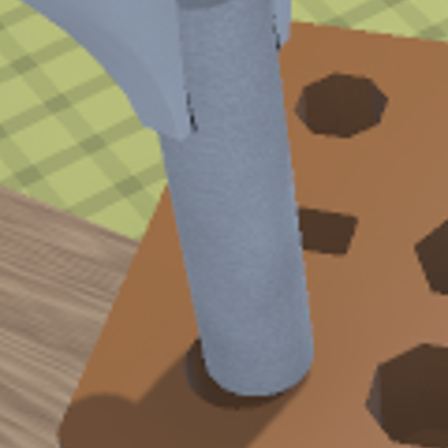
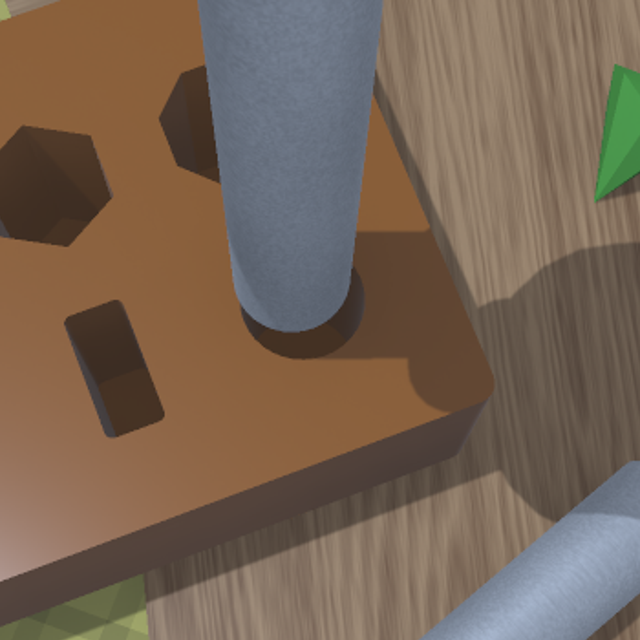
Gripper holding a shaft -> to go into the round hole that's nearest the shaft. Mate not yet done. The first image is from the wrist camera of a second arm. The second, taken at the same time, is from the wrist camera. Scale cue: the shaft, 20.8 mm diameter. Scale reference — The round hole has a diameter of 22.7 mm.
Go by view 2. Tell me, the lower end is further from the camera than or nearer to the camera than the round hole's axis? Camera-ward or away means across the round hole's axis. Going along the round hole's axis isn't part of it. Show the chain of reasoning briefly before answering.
View 2: lower end at (291, 280), round hole at (302, 299)
View 1: lower end at (260, 358), round hole at (243, 362)
Let g be the gap along the axis, d the offset away from view 2's camera, and s the offset to the right in view 2
s ≈ -2.0 mm
In view 2 it looks 3.1 mm out along the axis: 0.5 g + 0.87 d + 0.01 s = 3.1
In view 1 it looks 0.4 mm out along the axis: 0.65 g - 0.55 d - 0.53 s = 0.4
Solving: g = 1.4 mm, d = 2.8 mm
So: further
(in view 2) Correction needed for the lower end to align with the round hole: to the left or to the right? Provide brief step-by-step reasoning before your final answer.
Lower end at (291, 280), round hole at (302, 299)
Gap along the axis ≈ 1.3 mm
Pushed straight in, it lands at (291, 285)
Its miss has a component of 10.8 px to the left
Scale that way ≈ 5.54 px/mm
Offset = 10.8 / 5.54 = 1.9 mm
So: right
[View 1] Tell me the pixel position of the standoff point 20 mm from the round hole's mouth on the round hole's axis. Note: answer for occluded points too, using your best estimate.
(230, 291)
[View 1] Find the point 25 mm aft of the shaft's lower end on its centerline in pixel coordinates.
(245, 267)
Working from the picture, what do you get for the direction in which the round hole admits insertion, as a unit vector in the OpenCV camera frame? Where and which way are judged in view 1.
[0.03, 0.53, 0.85]
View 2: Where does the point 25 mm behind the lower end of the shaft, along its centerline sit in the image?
(291, 186)
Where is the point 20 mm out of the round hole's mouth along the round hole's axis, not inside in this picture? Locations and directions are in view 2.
(303, 230)
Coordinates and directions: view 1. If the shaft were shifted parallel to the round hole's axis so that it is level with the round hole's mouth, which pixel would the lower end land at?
(260, 362)
